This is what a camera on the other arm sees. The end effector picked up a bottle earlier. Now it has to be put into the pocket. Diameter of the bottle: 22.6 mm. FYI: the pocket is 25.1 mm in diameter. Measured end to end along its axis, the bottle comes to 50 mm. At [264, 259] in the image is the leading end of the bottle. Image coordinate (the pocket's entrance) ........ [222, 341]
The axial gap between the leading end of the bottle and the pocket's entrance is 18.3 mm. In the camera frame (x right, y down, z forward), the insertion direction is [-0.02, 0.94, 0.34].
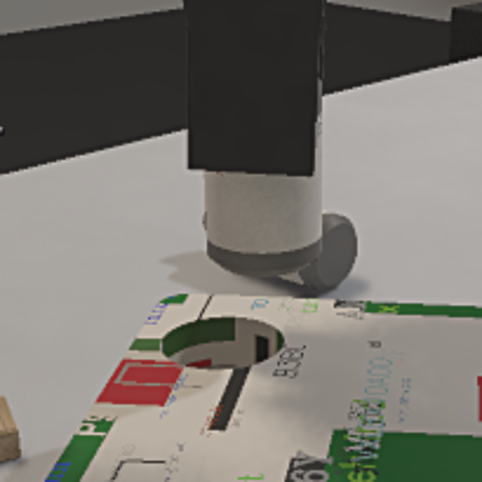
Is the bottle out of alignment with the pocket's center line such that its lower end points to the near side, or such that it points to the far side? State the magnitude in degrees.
0°
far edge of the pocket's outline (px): [223, 316]
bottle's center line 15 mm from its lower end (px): [263, 187]
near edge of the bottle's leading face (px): [266, 277]
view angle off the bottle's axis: 69°
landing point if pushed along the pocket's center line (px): [266, 342]
